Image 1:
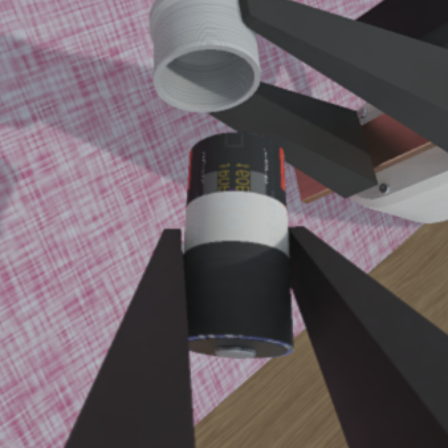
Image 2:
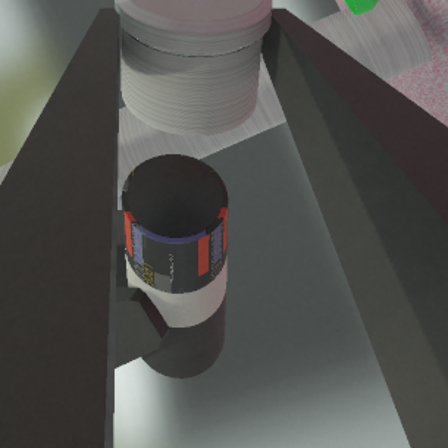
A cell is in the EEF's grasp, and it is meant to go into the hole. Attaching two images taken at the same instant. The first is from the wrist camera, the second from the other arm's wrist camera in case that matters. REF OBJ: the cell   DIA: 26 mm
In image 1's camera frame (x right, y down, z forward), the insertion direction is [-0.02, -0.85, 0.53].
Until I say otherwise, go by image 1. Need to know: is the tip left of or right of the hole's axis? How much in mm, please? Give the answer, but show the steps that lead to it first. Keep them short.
Tip at (236, 156), hole at (206, 81)
Gap along the axis ≈ 25.4 mm
Pushed straight in, it lands at (229, 83)
Its miss has a component of 22.2 px right
Scale that way ≈ 3.33 px/mm
Offset = 22.2 / 3.33 = 6.7 mm
=> 6.7 mm right
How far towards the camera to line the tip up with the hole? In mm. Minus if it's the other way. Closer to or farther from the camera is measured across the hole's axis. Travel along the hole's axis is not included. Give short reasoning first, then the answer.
Image 1: tip at (236, 156), hole at (206, 81)
Image 2: tip at (174, 193), hole at (188, 90)
Let g be the gap along the axis, d the offset away from image 1's camera, and s the offset to the right in image 1
s ≈ 6.7 mm
In image 1 it looks 21.1 mm out along the axis: 0.79 g + 0.62 d - 0.02 s = 21.1
In image 2 it looks -2.4 mm across the axis (right is positive): 0.8 d - 0.59 s = -2.4
Solving: g = 25.4 mm, d = 1.9 mm
=> 1.9
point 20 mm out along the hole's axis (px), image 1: (210, 138)
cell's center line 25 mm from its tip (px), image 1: (235, 243)
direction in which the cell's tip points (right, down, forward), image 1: [0.07, -0.85, 0.52]
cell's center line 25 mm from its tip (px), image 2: (176, 264)
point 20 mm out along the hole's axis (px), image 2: (185, 157)
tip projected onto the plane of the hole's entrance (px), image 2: (177, 106)
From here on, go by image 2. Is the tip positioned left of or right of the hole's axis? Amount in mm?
2.4 mm left
